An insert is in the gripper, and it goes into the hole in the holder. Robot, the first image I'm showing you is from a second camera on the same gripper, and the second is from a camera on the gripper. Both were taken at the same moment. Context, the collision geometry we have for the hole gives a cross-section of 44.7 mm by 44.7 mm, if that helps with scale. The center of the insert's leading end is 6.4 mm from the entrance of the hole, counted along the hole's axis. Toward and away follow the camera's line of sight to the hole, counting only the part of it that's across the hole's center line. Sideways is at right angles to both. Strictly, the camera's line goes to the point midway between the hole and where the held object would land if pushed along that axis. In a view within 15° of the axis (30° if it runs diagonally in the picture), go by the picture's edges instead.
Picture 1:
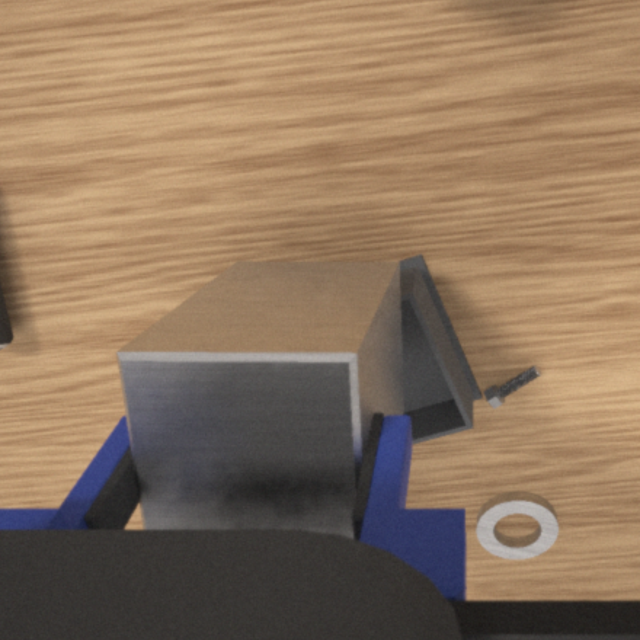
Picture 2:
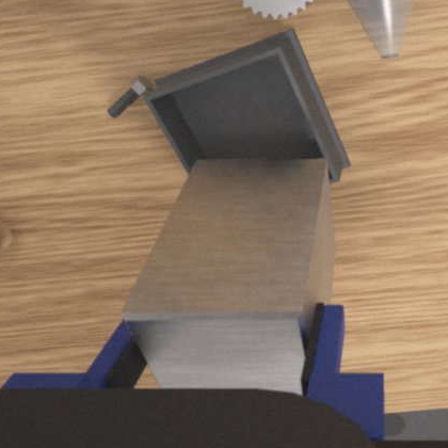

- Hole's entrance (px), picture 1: [364, 387]
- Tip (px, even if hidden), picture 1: [324, 336]
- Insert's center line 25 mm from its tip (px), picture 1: [299, 376]
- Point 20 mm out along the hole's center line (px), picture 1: [353, 434]
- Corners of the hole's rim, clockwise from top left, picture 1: [256, 345], [409, 299], [466, 425], [325, 463]
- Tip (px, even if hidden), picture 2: [272, 206]
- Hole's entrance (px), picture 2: [245, 141]
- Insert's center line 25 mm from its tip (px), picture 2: [257, 259]
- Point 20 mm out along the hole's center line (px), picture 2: [227, 165]
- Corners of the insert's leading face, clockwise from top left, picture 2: [202, 160], [323, 159], [333, 246], [227, 247]
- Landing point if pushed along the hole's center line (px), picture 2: [276, 197]
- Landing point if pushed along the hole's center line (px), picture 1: [328, 323]
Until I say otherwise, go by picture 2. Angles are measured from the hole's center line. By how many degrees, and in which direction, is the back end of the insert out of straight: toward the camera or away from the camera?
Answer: 9.7°, away from the camera
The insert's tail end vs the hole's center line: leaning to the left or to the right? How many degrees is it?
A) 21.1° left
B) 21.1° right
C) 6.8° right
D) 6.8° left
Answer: C
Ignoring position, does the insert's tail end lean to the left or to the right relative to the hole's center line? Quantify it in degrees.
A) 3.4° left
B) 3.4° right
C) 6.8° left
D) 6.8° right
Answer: D
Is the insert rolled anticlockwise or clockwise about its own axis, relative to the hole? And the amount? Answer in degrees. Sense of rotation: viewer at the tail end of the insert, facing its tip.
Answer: Clockwise, 19.1°
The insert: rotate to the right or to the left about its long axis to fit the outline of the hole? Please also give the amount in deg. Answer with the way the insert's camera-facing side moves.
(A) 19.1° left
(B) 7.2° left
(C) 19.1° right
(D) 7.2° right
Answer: A
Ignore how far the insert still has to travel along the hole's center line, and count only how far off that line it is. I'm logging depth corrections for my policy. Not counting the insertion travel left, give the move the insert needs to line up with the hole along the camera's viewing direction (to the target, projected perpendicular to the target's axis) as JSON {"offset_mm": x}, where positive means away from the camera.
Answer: {"offset_mm": -13.5}
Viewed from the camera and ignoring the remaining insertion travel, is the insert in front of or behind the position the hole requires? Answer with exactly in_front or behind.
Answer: behind
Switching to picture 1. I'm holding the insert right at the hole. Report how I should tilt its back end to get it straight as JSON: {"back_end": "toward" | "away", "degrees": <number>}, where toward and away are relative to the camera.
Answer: {"back_end": "away", "degrees": 11.1}
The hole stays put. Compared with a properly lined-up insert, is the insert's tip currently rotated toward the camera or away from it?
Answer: The tip is rotated 11.1° away from the camera.
